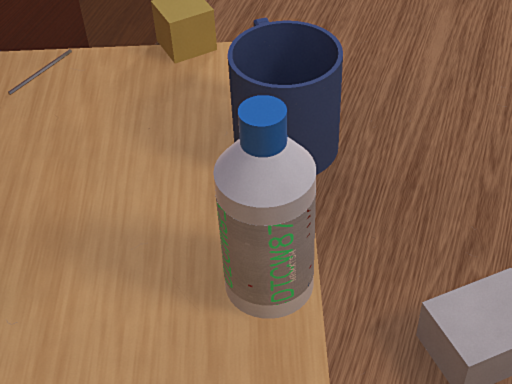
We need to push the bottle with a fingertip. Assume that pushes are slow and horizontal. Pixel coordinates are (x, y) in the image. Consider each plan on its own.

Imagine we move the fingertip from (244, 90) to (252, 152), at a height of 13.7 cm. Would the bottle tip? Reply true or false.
true

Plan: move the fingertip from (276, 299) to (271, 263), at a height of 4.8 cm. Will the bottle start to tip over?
No
